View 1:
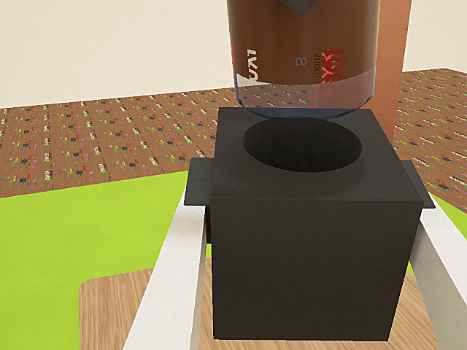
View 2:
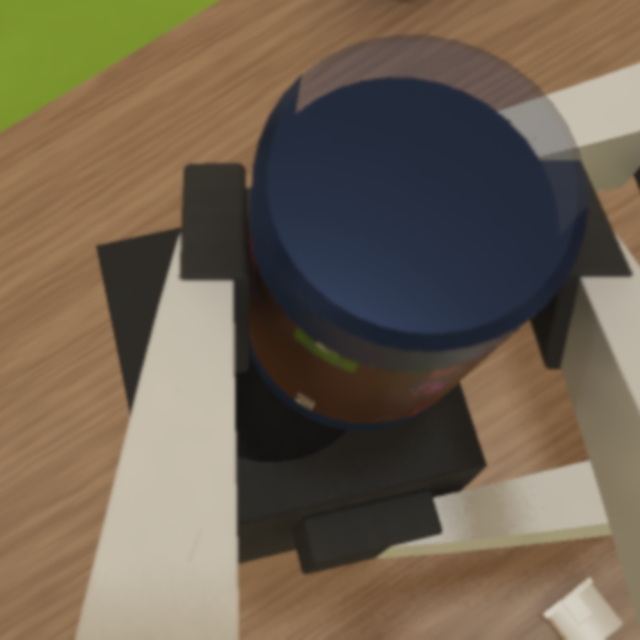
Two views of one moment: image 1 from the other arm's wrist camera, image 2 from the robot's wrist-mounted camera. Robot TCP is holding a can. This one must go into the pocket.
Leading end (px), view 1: (303, 95)
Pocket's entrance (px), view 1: (301, 141)
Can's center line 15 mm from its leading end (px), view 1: (302, 51)
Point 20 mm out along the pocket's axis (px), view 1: (305, 93)
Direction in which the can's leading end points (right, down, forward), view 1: [0.08, 0.86, 0.50]
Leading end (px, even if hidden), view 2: (355, 317)
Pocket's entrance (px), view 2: (270, 356)
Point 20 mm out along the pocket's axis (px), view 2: (273, 328)
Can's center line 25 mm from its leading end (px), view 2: (370, 286)
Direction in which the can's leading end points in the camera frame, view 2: [0.00, 0.32, 0.95]
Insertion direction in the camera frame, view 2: [0.01, 0.41, 0.91]
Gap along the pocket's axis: 26 mm
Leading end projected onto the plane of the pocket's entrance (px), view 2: (344, 354)
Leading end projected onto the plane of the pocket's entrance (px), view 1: (297, 162)
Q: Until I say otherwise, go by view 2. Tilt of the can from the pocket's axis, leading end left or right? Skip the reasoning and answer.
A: Left
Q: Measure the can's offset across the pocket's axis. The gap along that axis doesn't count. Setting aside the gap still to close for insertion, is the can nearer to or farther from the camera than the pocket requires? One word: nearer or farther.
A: farther
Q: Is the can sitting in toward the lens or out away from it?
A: out
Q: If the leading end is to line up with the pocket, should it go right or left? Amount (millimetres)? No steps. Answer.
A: Left, 16 mm
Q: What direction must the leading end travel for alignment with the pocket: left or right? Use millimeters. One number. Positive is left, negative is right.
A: 16
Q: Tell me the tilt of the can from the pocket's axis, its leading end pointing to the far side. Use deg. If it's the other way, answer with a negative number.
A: 5
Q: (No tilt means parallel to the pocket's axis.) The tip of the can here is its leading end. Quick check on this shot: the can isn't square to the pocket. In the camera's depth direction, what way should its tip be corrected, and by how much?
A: Toward the camera, 5°
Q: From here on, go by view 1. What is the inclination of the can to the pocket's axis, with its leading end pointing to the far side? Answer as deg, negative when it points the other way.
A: 0
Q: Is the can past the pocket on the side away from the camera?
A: No
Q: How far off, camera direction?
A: 16 mm too close to the camera.
